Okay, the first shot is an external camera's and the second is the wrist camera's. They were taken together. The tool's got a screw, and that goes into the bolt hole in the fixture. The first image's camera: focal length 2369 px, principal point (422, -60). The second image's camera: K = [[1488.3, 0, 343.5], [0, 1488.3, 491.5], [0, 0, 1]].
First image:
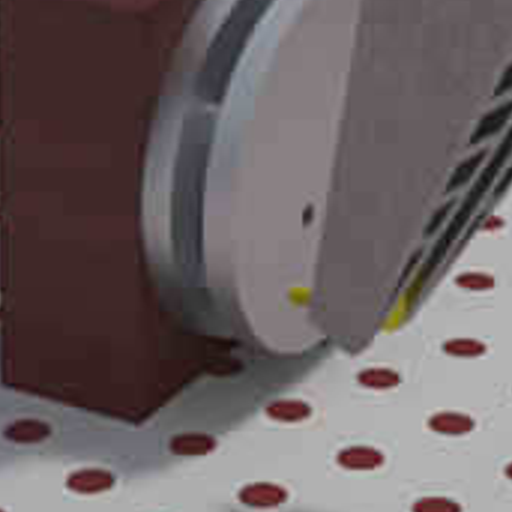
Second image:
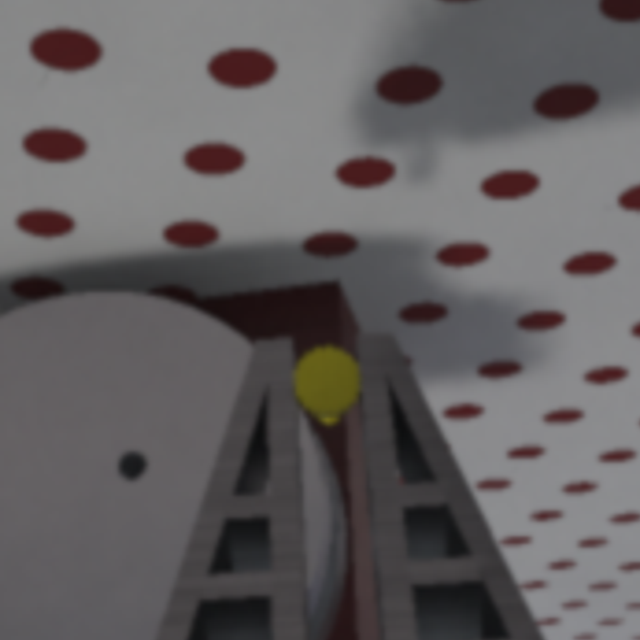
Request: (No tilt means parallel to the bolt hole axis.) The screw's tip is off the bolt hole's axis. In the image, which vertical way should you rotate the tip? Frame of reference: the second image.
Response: Down
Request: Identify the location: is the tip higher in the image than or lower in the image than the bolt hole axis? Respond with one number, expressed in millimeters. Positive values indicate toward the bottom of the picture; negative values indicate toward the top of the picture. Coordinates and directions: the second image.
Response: -0.6
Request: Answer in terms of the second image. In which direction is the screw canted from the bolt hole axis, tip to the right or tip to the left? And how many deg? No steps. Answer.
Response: Left, 10.2°
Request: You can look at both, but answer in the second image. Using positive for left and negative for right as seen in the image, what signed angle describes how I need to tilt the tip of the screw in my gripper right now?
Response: -10.2°
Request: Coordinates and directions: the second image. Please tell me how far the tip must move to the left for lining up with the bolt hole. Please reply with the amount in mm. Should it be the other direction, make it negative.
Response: 28.3
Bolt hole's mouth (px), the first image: (307, 216)
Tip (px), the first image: (293, 295)
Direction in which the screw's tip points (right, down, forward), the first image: [-0.80, 0.00, 0.60]
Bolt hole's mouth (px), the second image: (132, 465)
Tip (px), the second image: (329, 410)
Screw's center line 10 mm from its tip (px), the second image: (328, 395)
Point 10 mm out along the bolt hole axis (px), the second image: (106, 439)
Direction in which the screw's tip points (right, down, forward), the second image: [0.00, 0.12, 0.99]
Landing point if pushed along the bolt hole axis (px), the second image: (349, 447)
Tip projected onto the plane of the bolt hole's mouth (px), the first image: (219, 276)
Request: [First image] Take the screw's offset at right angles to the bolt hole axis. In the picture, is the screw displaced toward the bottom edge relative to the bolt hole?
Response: Yes
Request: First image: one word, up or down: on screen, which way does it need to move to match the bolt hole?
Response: up
